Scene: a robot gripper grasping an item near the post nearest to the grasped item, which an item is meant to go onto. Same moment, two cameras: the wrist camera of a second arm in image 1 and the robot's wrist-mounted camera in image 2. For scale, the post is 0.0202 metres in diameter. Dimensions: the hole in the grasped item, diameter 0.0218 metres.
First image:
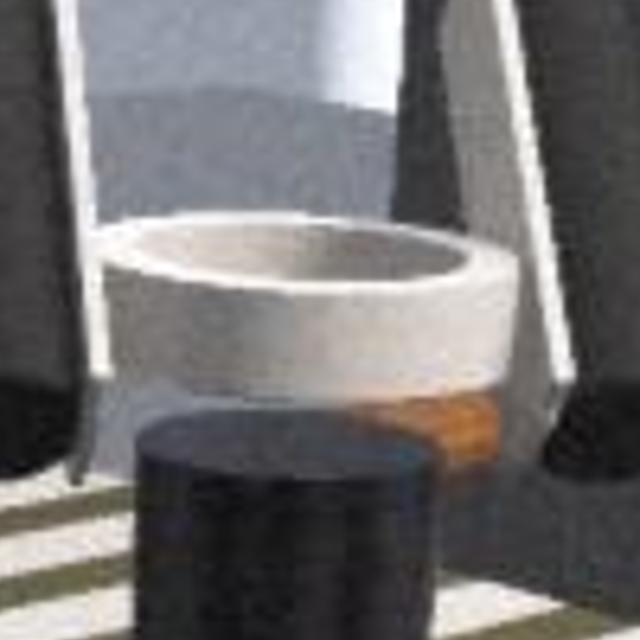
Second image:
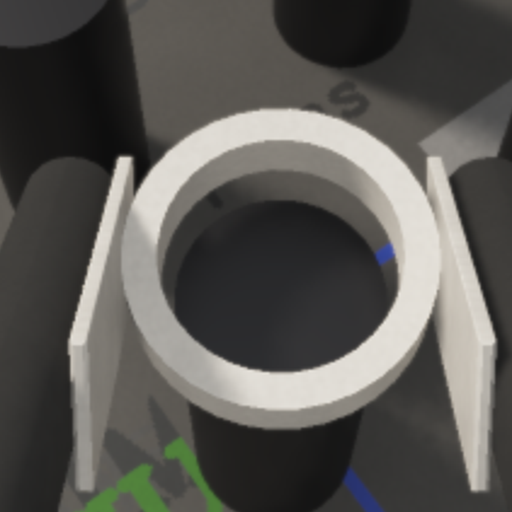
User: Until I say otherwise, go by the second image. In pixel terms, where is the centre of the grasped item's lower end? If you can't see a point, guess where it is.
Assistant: [280, 278]
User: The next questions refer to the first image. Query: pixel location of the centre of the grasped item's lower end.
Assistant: [295, 357]
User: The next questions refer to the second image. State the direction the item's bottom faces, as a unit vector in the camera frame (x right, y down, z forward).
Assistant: [0.00, 0.47, 0.88]
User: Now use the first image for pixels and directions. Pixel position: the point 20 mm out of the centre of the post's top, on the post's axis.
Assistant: [303, 129]
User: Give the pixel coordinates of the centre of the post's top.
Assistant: [289, 442]
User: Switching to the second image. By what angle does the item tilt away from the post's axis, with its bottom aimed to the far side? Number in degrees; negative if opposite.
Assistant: 0
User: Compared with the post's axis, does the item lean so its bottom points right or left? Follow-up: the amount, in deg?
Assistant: Right, 1 degree
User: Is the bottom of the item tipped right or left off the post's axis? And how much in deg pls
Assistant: Right, 1 degree
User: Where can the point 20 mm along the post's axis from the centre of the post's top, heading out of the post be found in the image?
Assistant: [284, 219]
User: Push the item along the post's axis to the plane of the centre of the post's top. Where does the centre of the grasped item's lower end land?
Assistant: [279, 298]
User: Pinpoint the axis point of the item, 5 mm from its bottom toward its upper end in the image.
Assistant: [280, 259]
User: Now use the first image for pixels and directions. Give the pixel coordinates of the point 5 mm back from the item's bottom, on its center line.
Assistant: [299, 279]
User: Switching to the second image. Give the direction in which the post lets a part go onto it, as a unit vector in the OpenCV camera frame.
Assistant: [-0.01, 0.47, 0.89]
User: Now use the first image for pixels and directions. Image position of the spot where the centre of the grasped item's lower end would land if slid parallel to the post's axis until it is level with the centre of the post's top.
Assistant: [291, 442]
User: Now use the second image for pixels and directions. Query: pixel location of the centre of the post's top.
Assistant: [280, 298]
